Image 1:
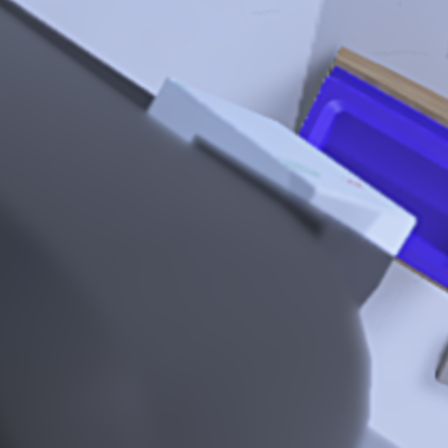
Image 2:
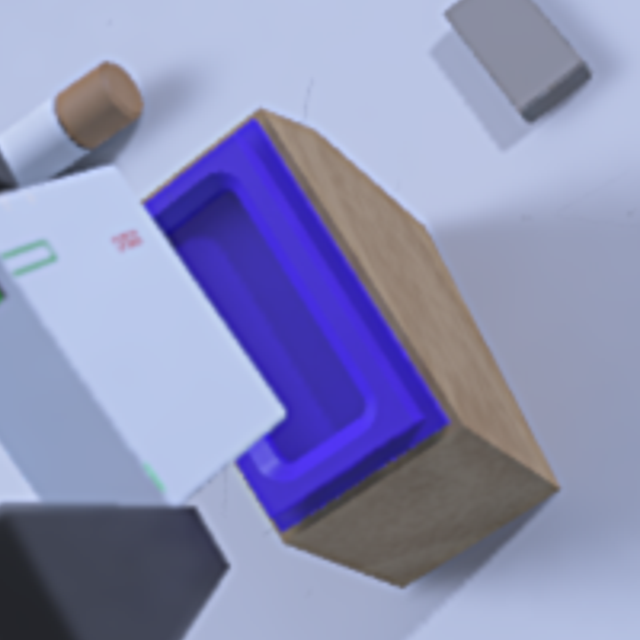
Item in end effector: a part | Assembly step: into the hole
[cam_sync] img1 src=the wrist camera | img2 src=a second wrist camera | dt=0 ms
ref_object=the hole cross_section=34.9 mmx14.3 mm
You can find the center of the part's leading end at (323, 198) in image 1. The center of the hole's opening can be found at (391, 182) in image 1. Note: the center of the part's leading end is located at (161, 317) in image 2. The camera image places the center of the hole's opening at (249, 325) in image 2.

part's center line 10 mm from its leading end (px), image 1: (288, 187)
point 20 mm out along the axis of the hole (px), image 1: (348, 186)
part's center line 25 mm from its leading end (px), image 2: (38, 382)
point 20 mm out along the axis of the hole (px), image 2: (179, 325)
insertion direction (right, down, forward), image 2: [0.26, -0.06, 0.96]
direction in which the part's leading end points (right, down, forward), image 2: [0.25, -0.29, 0.92]
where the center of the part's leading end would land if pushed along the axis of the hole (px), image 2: (260, 317)
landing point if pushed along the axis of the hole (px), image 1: (386, 191)
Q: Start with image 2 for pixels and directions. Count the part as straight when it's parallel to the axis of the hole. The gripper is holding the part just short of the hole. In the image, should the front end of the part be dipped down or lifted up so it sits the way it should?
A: down
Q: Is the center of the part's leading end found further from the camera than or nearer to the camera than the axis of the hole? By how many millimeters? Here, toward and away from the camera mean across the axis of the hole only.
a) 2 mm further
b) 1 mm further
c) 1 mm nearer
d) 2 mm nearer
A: d
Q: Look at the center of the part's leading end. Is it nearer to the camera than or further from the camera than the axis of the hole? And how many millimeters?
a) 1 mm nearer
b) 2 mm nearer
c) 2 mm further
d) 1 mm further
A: b
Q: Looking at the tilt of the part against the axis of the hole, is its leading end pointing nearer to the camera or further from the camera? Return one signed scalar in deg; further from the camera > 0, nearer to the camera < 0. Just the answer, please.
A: 0.4
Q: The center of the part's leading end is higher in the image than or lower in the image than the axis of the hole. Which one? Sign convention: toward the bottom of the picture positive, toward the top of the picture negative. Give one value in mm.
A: -1
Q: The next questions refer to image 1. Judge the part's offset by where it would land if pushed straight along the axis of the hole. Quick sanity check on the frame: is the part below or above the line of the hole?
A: Below
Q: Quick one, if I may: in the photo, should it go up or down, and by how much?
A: Up, 1 mm
